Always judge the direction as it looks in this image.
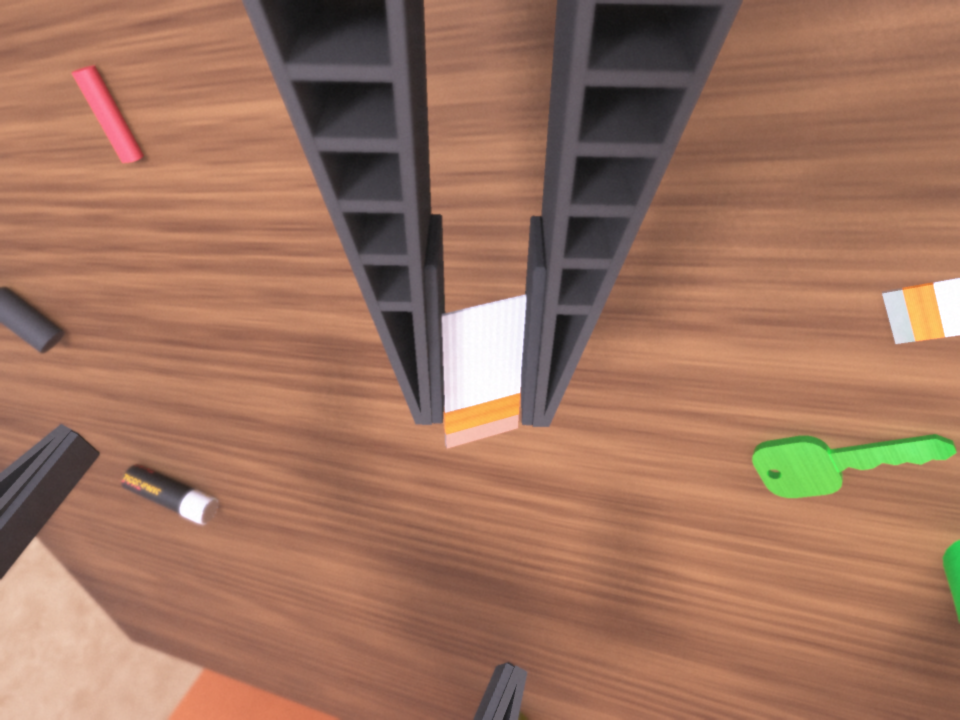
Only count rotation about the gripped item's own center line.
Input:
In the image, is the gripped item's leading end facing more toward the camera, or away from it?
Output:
Away
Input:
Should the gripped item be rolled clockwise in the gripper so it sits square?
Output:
Yes
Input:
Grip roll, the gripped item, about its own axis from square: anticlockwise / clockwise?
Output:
Anticlockwise
